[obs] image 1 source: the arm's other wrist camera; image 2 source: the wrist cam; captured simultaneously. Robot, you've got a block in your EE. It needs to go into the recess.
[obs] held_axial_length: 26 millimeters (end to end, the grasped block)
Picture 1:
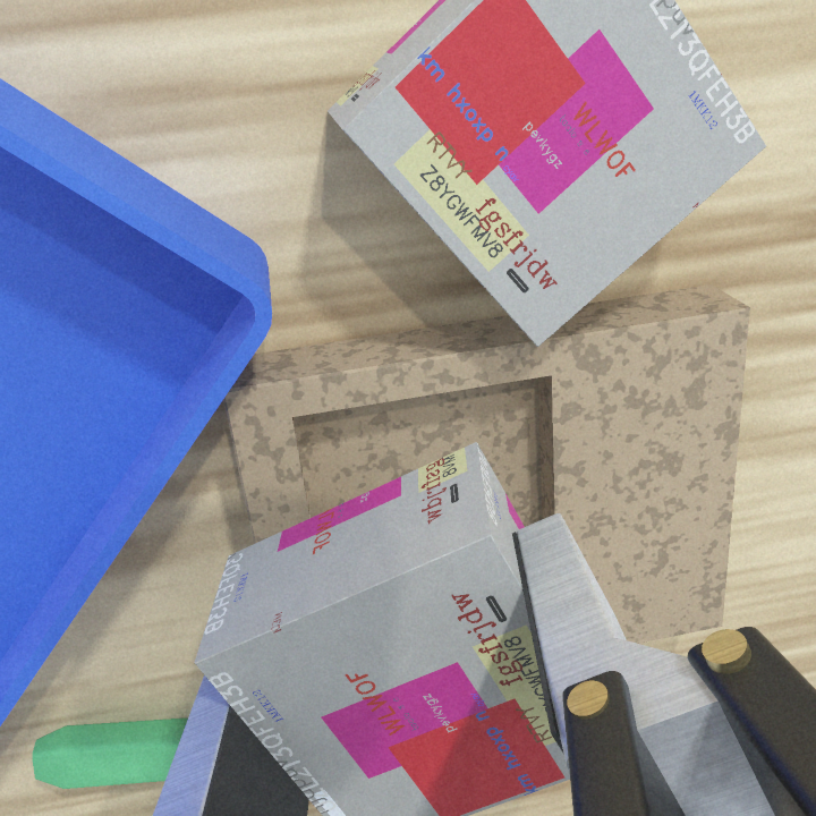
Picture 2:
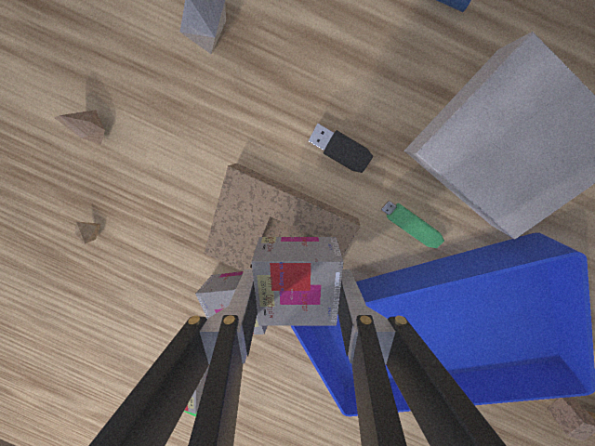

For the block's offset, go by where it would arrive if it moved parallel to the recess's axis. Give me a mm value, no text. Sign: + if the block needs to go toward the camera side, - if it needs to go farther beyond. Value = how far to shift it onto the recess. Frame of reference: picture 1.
5
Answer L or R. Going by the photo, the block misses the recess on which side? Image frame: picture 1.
L
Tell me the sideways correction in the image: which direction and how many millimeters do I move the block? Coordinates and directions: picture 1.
Right, 9 mm
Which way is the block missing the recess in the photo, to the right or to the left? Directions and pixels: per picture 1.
It's missing it to the left.
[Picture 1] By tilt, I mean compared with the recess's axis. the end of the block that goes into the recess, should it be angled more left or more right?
left
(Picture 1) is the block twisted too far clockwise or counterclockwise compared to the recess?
counterclockwise
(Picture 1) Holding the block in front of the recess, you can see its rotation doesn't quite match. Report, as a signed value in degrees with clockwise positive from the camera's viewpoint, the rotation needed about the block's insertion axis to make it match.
+22.5 degrees
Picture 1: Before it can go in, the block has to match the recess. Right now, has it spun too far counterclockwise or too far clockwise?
counterclockwise
